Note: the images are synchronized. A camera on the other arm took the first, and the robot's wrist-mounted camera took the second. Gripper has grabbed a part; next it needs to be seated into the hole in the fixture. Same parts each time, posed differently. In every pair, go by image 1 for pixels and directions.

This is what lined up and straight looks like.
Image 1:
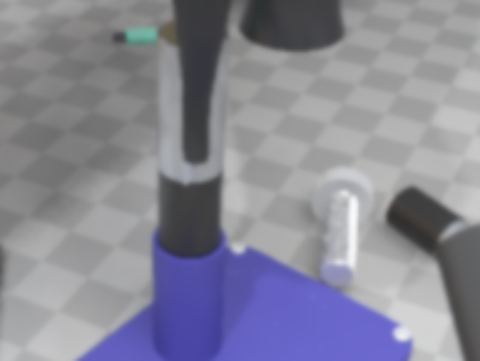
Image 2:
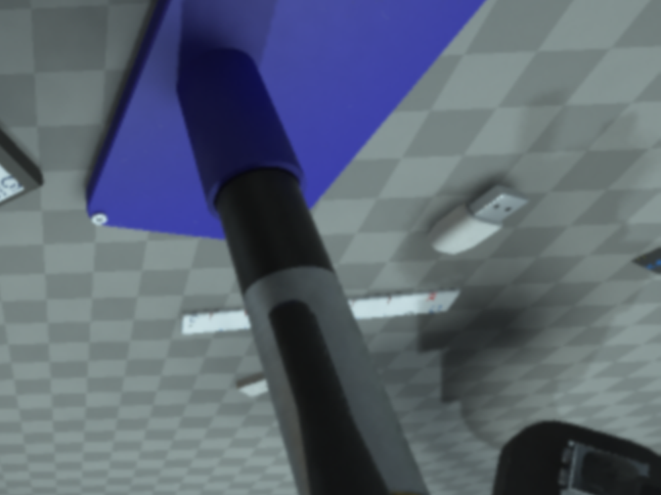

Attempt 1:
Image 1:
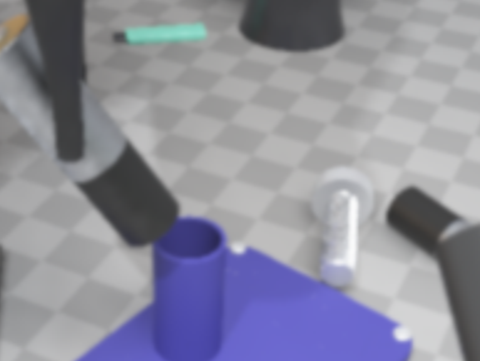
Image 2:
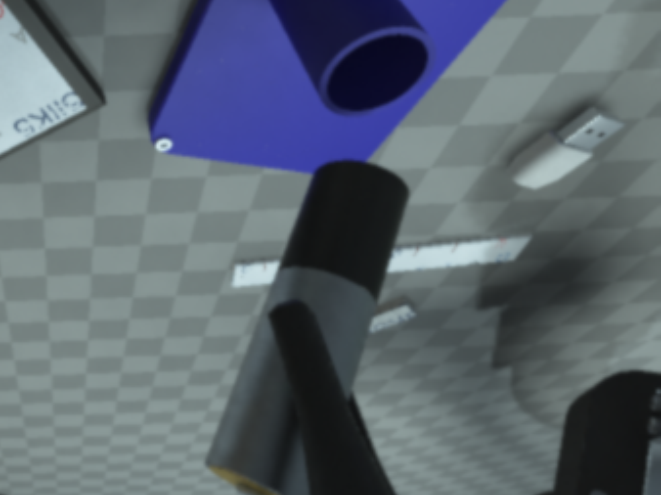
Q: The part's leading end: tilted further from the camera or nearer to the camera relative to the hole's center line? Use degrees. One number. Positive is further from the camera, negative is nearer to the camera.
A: 0
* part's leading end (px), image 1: (152, 223)

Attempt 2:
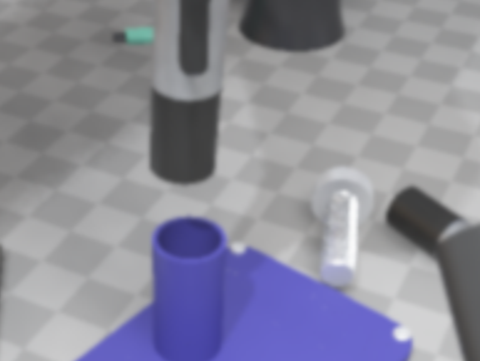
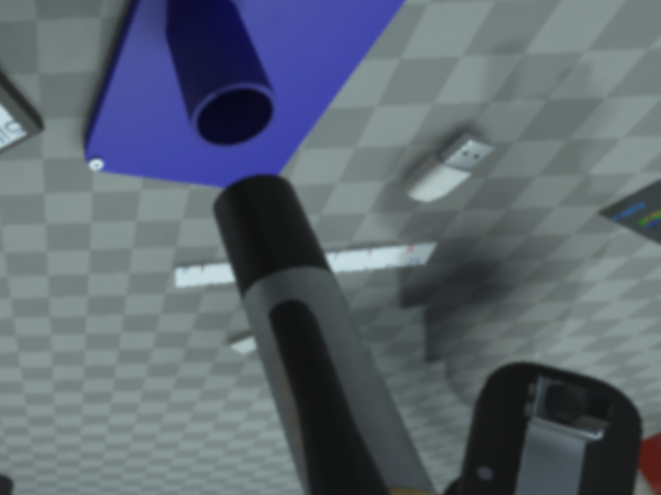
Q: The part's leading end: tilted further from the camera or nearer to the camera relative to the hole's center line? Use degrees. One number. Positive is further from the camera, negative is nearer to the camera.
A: -1
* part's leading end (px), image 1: (182, 167)
